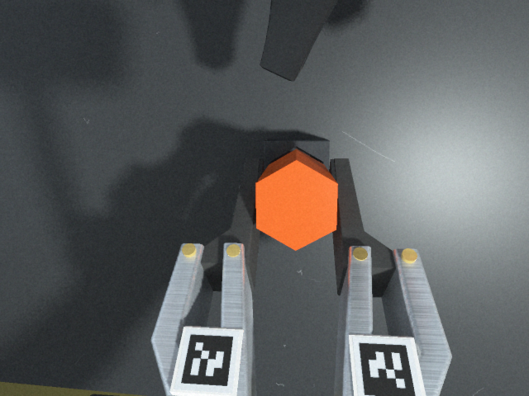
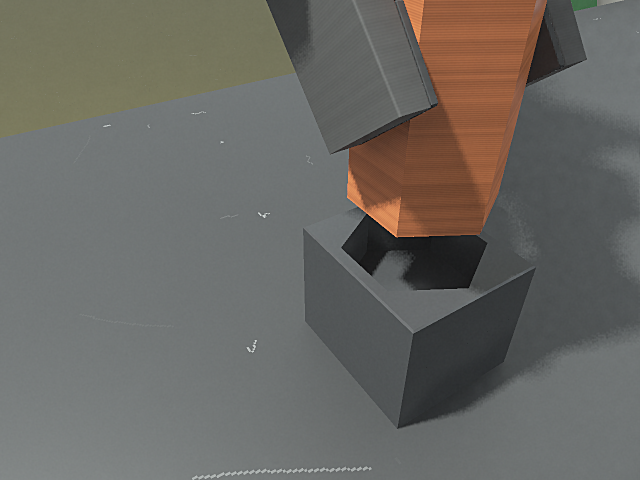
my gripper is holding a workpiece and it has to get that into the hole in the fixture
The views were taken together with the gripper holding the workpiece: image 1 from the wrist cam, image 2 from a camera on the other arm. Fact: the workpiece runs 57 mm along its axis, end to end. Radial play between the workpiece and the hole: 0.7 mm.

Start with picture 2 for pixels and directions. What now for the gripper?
It's lined up and straight, so slide it straight in.
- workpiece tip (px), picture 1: x=296, y=180
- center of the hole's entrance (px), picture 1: x=296, y=177
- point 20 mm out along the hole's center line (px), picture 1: x=296, y=183
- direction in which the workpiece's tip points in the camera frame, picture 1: [0.10, -0.18, 0.98]
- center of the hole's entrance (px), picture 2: x=414, y=245
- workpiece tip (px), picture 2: x=423, y=195
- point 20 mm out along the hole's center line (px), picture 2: x=425, y=168
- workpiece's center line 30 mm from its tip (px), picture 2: x=444, y=51
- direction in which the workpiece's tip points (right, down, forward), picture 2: [-0.01, 0.78, 0.63]
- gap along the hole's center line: 13.7 mm
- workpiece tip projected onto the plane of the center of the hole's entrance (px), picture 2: x=415, y=246
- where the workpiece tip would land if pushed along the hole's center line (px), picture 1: x=296, y=176
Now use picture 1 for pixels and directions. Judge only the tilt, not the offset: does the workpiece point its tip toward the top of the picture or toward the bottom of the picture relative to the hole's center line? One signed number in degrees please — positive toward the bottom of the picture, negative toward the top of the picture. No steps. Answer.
0.0
